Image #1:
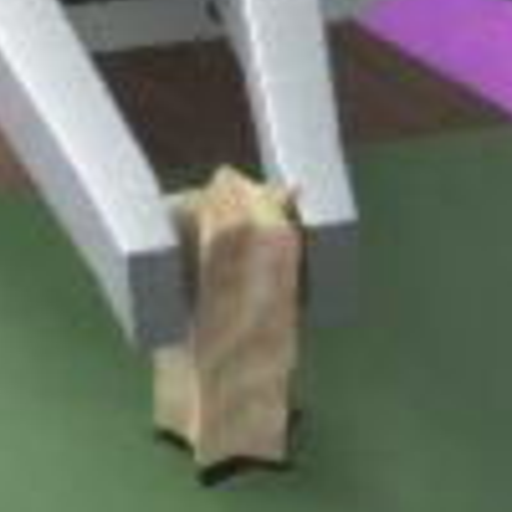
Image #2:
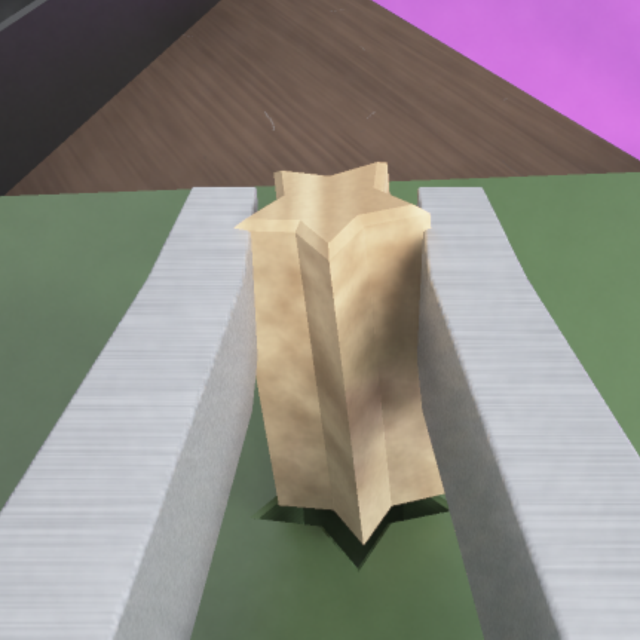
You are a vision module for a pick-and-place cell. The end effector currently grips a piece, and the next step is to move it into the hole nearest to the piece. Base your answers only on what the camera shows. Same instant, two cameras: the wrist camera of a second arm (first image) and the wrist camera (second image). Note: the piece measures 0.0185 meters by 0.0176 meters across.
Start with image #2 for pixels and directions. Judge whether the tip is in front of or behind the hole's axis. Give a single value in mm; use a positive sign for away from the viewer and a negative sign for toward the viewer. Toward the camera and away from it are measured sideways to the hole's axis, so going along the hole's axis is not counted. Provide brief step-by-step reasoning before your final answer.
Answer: Image #2: tip at (362, 485), hole at (353, 489)
Image #1: tip at (227, 433), hole at (235, 436)
Let g be the gap along the axis, d the offset away from image #2's camera, and s the offset to the right in image #2
s ≈ 1.1 mm
In image #2 it looks 0.5 mm out along the axis: 0.72 g + 0.69 d = 0.5
In image #1 it looks 0.5 mm out along the axis: 0.77 g - 0.63 d - 0.12 s = 0.5
Solving: g = 0.8 mm, d = -0.1 mm
So: -0.1
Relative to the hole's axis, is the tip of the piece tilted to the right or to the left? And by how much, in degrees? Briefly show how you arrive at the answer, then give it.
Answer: Tip at (362, 485)
30 mm back along its center line: (336, 260)
If it were straight, that would be at (357, 258)
The difference has a component of 21.8 px to the left
At about 10.27 px/mm, that's 21.8 / 10.27 = 2.1 mm
Its top leans asin(2.1 / 30) = 4° that way, so its tip points to the right
So: Right, 4 degrees
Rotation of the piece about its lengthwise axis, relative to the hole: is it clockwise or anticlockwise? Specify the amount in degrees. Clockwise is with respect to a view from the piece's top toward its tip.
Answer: Clockwise, 2 degrees
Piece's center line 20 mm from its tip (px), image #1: (234, 312)
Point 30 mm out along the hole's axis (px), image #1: (229, 254)
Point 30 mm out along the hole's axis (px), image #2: (347, 264)
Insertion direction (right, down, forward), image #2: [0.03, 0.84, 0.55]
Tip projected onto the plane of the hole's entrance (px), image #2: (362, 489)
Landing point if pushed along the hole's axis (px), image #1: (227, 437)
